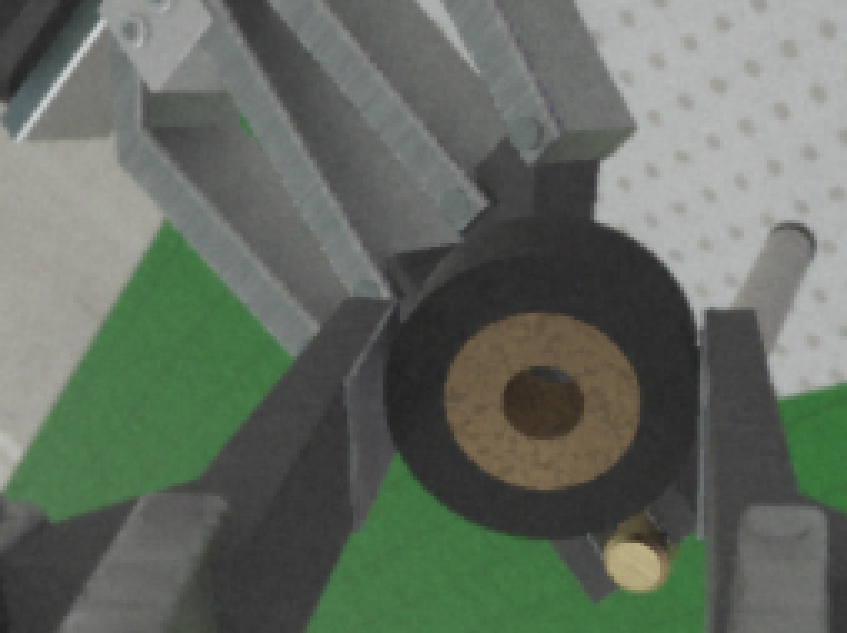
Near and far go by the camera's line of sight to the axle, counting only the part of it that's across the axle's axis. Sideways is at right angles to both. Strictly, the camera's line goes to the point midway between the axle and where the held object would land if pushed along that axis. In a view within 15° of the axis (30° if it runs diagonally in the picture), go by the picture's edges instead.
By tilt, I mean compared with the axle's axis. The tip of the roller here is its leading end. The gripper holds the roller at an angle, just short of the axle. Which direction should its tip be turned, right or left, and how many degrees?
Right, 11 degrees

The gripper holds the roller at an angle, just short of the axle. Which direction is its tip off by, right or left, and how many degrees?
Left, 11 degrees

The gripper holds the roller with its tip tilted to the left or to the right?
The tip is tilted to the left.

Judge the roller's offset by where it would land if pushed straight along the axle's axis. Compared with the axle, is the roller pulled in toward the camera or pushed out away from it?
Pulled in

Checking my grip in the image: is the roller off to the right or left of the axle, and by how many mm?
Left, 23.0 mm
